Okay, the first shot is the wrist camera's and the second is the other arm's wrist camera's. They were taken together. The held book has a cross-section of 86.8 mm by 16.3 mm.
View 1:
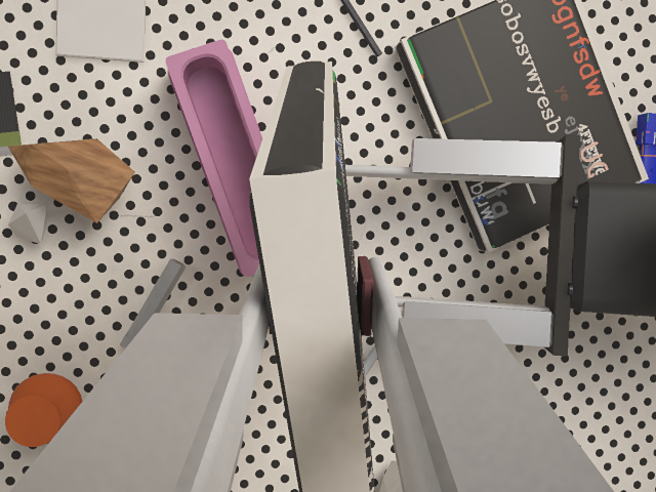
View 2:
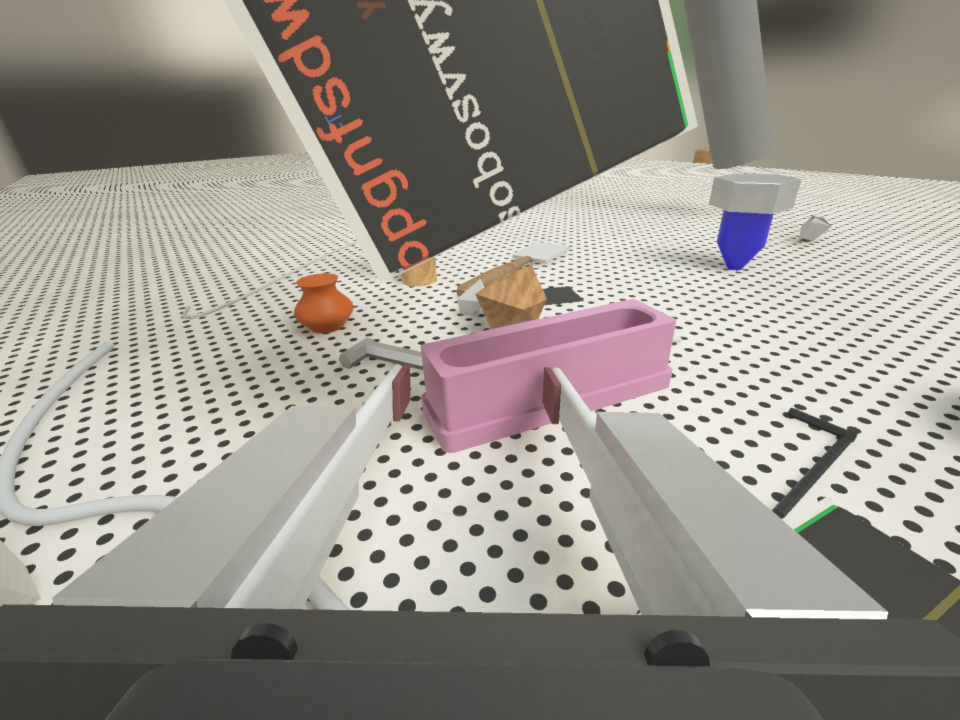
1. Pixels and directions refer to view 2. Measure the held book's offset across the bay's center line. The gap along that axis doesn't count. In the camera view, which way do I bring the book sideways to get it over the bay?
To the right
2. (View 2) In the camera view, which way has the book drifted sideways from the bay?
To the left
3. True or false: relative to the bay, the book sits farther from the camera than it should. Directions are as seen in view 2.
False
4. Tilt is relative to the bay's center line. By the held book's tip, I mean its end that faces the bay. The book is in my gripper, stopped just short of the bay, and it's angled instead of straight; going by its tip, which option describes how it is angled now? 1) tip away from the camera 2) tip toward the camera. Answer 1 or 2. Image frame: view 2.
2
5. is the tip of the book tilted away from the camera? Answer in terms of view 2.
no
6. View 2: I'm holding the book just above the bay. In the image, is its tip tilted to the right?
Yes
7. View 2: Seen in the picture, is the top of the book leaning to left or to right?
left
